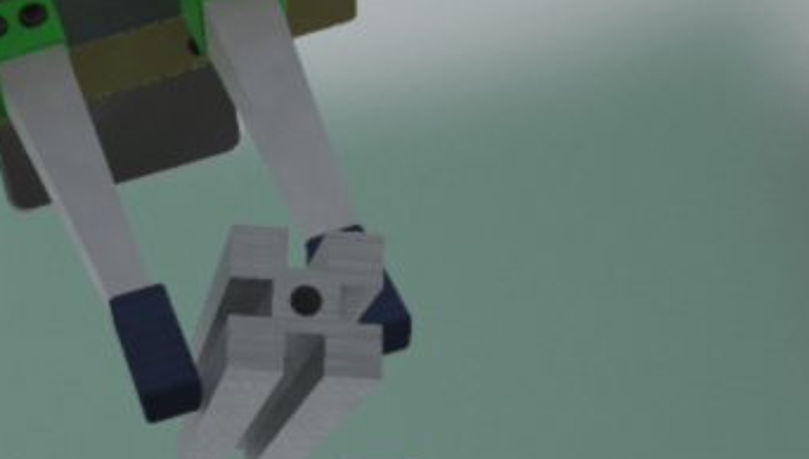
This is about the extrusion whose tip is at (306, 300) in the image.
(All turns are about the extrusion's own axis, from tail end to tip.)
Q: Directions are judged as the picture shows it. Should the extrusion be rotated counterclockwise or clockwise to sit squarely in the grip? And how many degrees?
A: 20° counterclockwise

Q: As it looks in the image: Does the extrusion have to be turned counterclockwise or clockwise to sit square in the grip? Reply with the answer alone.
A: Counterclockwise

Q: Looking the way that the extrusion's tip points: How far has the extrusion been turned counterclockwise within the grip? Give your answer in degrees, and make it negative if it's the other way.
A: 20

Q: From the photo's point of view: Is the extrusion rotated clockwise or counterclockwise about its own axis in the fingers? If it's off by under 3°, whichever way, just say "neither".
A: Clockwise
